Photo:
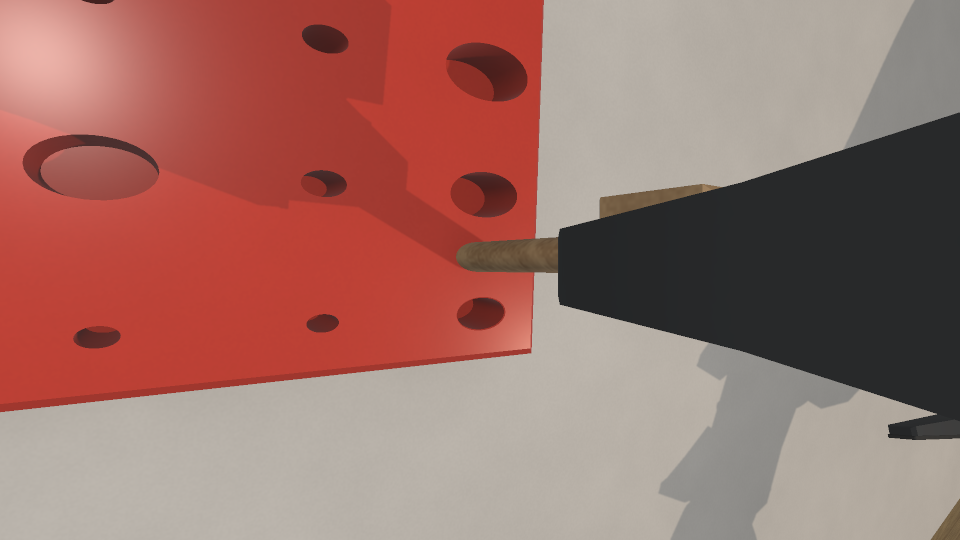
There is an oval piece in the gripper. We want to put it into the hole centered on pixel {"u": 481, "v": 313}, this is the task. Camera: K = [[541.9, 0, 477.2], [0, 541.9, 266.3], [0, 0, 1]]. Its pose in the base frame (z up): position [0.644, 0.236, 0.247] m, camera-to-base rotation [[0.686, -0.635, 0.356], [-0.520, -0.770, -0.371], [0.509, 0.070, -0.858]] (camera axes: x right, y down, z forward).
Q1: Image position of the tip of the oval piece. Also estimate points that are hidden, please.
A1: [478, 257]
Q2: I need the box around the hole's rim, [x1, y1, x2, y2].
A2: [457, 297, 504, 329]
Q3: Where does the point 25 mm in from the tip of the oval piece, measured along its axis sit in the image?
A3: [553, 255]
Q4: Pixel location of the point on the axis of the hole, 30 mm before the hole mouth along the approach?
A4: [561, 336]
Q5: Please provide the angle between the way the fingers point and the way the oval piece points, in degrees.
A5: 0°
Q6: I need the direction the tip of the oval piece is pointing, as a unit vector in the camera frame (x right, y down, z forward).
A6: [-0.60, 0.00, 0.80]
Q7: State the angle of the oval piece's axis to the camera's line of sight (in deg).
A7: 37°
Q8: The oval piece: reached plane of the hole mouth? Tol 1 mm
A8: Yes
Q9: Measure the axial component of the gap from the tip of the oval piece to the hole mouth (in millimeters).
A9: 1 mm
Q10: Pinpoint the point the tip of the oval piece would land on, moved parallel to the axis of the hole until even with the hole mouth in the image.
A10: [476, 256]
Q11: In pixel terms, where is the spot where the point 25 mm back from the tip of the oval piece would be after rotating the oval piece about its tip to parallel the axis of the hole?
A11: [542, 263]
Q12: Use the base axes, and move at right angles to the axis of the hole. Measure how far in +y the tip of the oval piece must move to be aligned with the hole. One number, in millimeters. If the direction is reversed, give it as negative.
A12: -12
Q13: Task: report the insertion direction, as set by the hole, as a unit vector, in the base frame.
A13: [0.00, 0.00, -1.00]
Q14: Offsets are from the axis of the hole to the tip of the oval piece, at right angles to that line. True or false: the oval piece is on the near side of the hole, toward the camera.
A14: True
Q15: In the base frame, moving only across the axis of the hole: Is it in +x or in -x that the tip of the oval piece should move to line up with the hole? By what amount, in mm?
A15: -x, 7 mm
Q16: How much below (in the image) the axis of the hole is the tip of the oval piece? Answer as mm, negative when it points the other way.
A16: -13
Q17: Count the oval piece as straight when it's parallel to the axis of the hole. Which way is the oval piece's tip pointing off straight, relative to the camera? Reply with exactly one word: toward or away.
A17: toward
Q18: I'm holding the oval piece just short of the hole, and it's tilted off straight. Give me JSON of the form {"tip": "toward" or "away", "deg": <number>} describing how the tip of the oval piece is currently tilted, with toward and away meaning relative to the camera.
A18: {"tip": "toward", "deg": 5}
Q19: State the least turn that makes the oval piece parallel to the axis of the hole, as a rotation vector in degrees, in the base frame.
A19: [-1, -7, 0]
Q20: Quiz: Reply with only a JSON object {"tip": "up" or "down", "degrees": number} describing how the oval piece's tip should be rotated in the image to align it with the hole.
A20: {"tip": "up", "degrees": 5}
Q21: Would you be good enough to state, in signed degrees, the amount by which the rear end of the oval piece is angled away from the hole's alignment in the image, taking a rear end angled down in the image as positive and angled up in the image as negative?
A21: -5°
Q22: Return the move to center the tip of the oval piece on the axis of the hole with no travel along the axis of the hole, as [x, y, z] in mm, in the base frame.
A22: [-7.1, -11.9, 0.0]
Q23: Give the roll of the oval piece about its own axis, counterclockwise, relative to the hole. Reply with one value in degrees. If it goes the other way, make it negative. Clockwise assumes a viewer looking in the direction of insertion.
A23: -1
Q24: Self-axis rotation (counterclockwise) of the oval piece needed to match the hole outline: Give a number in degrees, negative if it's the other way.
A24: +1
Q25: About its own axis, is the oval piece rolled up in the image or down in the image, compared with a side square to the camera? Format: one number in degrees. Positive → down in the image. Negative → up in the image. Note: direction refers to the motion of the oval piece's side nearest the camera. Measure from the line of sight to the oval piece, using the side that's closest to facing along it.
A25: -2
